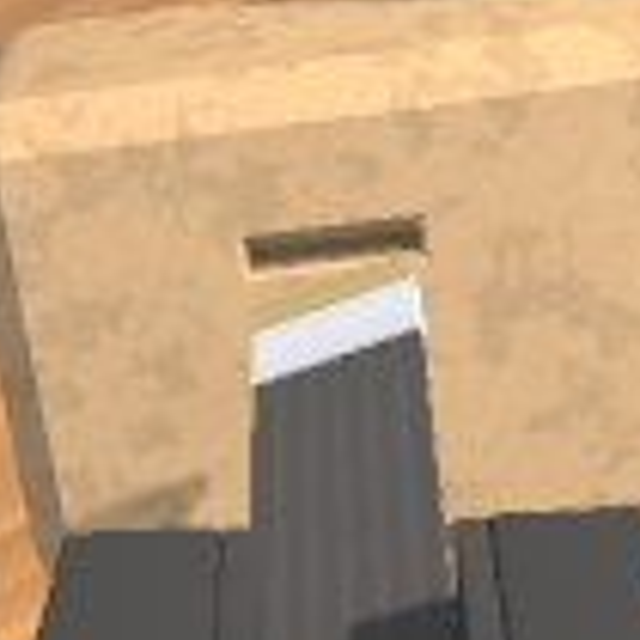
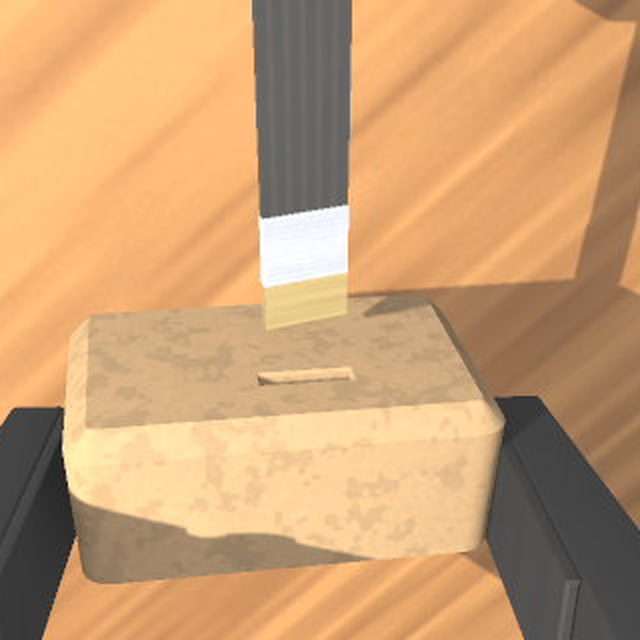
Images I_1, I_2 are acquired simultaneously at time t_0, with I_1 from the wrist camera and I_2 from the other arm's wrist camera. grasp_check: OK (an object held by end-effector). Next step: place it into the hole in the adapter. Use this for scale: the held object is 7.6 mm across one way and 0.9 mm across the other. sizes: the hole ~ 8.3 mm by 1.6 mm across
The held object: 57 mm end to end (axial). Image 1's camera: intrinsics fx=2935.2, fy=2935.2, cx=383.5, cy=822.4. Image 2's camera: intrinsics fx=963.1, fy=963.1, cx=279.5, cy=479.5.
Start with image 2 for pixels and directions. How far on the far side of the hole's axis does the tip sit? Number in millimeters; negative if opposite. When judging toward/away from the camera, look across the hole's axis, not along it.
-0.2
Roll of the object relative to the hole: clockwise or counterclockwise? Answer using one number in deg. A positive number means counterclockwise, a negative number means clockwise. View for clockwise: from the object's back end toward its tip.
12
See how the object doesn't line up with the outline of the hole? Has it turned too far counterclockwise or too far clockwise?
counterclockwise
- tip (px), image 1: [334, 284]
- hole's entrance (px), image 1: [333, 248]
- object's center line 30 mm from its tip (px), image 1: [345, 556]
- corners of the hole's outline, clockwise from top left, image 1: [243, 242], [417, 220], [422, 253], [249, 275]
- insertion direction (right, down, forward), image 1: [0.00, -0.49, 0.87]
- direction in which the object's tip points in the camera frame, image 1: [-0.03, -0.49, 0.87]
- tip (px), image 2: [305, 319]
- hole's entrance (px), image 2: [305, 376]
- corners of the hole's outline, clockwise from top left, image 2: [259, 374], [348, 368], [351, 377], [262, 383]
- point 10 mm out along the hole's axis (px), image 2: [308, 276]
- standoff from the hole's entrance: 6.0 mm
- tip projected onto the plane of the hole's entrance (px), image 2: [303, 377]
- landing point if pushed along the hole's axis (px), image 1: [336, 243]
